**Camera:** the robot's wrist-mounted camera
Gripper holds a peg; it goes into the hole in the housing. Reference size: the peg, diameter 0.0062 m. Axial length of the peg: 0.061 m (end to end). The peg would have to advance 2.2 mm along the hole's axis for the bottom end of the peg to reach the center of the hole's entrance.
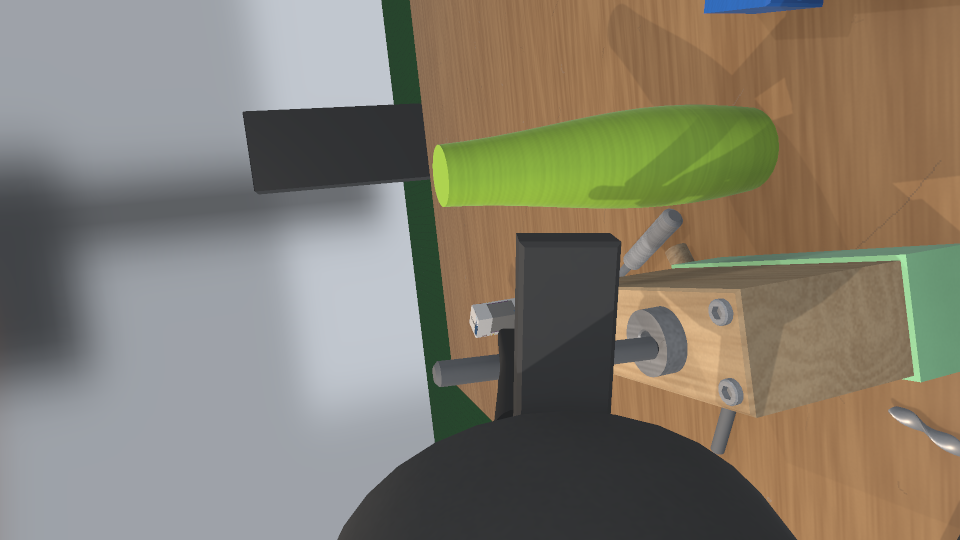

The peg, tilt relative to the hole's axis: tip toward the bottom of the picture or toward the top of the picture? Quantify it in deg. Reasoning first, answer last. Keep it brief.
Tip at (654, 347)
50 mm back along its center line: (476, 369)
If it were straight, that would be at (479, 383)
The difference has a component of 14.3 px toward the top of the picture
At about 4.17 px/mm, that's 14.3 / 4.17 = 3.4 mm
Its rear end leans asin(3.4 / 50) = 4° that way, so its tip points toward the bottom of the picture
=> 4° down
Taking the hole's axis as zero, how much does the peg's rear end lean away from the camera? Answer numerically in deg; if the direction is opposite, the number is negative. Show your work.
Tip at (654, 347)
50 mm back along its center line: (476, 369)
If it were straight, that would be at (479, 383)
The difference has a component of 0.2 px further from the camera
At about 1.07 px/mm, that's 0.2 / 1.07 = 0.2 mm
Its rear end leans asin(0.2 / 50) = 0° that way
=> 0
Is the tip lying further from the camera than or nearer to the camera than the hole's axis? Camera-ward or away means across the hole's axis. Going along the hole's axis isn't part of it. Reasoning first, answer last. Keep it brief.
Tip at (654, 347), hole at (645, 343)
Gap along the axis ≈ 2.2 mm
Pushed straight in, it lands at (661, 346)
Its miss has a component of 14.3 px nearer to the camera
Scale that way ≈ 2.04 px/mm
Offset = 14.3 / 2.04 = 7.0 mm
=> Nearer
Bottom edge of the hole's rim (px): (648, 355)
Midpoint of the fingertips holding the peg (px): (516, 360)
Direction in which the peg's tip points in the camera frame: [0.96, -0.07, 0.28]
